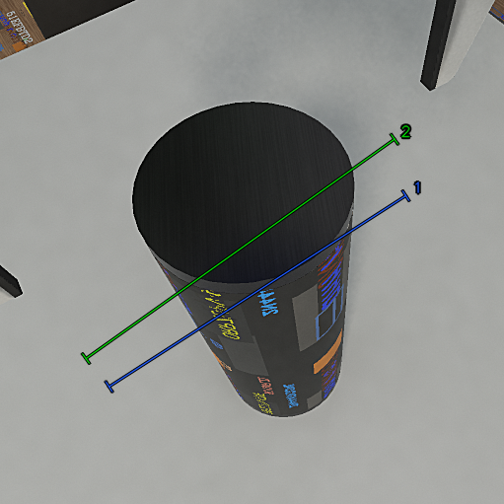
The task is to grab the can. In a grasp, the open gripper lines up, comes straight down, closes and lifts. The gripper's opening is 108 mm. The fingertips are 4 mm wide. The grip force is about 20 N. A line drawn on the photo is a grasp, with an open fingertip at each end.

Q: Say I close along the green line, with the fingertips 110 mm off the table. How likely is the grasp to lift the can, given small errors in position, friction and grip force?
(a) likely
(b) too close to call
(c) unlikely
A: a
